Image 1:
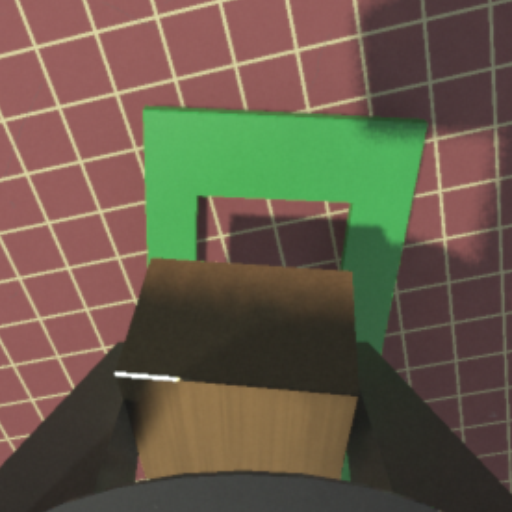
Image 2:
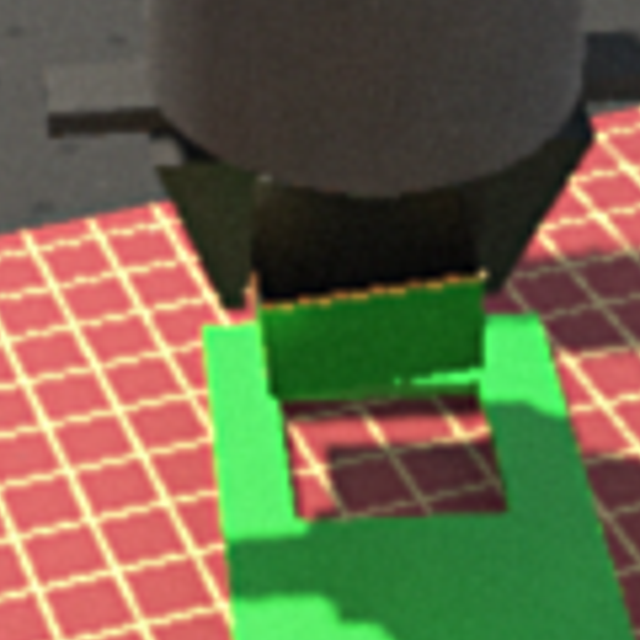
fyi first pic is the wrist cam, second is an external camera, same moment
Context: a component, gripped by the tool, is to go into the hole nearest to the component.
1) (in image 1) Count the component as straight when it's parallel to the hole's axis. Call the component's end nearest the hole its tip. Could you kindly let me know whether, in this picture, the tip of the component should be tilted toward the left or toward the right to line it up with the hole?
The tip should be tilted toward the left.
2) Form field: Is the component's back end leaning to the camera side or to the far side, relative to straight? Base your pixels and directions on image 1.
The back end leans 14° to the far side.
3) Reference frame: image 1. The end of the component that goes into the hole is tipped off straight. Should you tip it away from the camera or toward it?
away
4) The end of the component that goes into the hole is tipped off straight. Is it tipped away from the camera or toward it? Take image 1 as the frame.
toward
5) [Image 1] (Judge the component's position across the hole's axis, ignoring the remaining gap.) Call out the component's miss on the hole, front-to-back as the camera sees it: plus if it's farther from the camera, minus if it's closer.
-5.5 mm
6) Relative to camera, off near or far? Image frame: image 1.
Near
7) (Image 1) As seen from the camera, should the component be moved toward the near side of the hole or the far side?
far
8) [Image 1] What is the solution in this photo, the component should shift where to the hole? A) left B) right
B
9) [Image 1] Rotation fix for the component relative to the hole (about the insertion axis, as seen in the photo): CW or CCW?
CW
